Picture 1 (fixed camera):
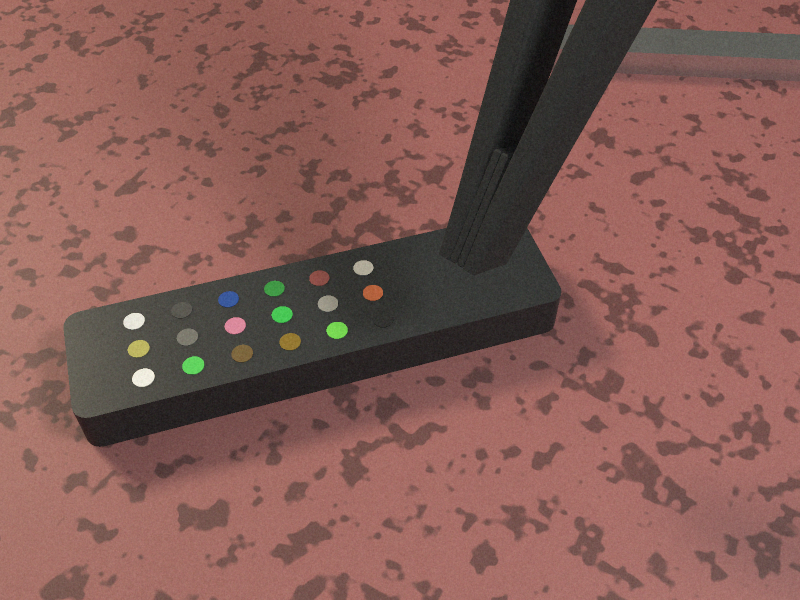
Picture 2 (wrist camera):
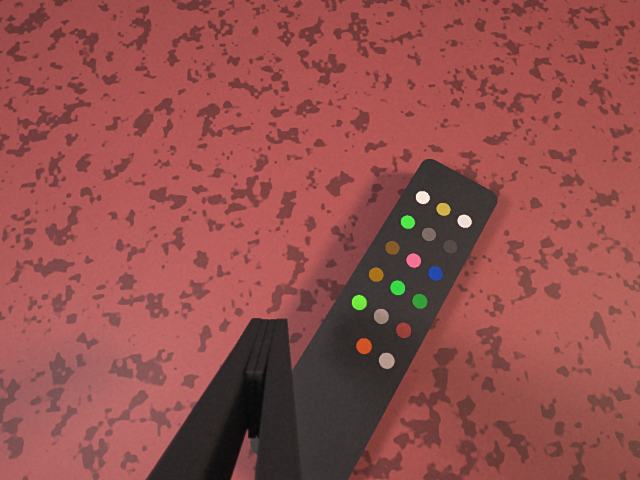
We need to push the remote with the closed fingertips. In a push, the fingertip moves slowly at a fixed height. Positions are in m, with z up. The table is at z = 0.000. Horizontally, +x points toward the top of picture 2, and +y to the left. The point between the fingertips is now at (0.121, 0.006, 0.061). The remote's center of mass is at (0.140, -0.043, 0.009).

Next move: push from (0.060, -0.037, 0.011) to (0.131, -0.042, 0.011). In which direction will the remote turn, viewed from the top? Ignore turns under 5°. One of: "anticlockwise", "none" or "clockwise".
clockwise
